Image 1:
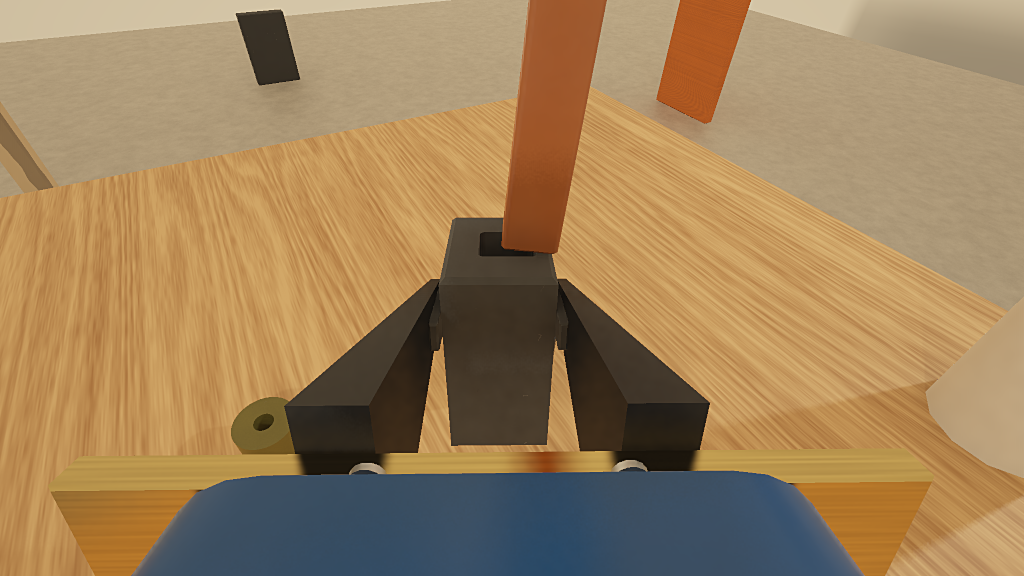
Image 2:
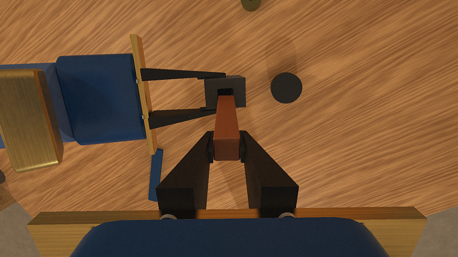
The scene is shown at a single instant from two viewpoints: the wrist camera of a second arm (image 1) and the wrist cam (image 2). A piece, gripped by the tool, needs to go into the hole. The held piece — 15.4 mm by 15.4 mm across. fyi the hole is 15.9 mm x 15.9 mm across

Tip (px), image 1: (528, 239)
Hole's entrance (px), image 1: (507, 243)
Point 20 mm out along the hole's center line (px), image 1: (507, 174)
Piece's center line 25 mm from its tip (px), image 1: (542, 153)
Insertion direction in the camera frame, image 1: [-0.01, 0.86, 0.51]
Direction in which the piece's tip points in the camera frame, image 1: [-0.11, 0.82, 0.56]
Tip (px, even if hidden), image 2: (226, 102)
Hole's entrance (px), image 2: (225, 96)
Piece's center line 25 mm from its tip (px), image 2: (226, 110)
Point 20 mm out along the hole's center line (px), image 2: (226, 99)
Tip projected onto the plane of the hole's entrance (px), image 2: (226, 102)
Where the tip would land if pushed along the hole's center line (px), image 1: (528, 243)
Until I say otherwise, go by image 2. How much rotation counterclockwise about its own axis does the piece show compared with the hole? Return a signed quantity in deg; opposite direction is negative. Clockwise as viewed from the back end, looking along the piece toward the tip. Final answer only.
-2
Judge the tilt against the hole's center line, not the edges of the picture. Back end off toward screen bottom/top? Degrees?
Toward screen bottom, 6°
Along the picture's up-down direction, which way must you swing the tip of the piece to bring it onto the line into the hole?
Downward
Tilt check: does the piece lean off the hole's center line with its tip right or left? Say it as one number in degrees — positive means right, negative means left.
3
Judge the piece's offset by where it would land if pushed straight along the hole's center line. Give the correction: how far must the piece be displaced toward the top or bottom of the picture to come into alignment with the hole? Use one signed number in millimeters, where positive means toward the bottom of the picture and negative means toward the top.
-6.1 mm
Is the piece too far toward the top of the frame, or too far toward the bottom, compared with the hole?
Too far toward the bottom
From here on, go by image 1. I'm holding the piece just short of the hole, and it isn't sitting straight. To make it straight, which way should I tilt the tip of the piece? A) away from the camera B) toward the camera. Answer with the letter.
B
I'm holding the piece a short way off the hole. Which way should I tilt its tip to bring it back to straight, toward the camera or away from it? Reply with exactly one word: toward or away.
toward
